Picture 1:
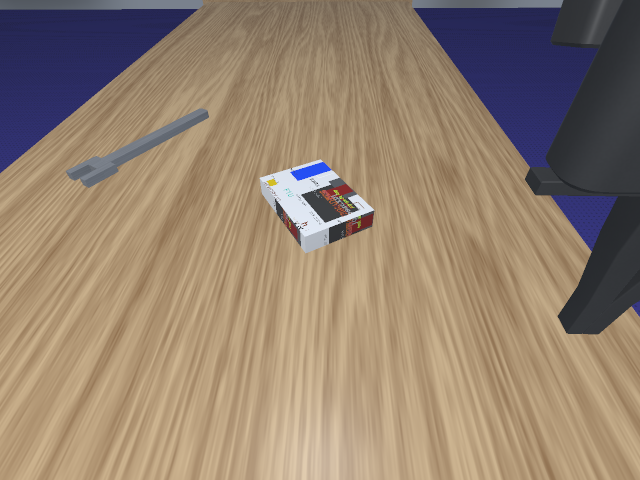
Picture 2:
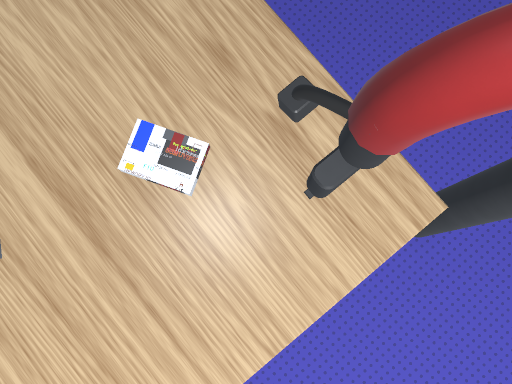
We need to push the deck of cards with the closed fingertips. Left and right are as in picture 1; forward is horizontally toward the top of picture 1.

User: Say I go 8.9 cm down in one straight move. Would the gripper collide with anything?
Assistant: Yes.
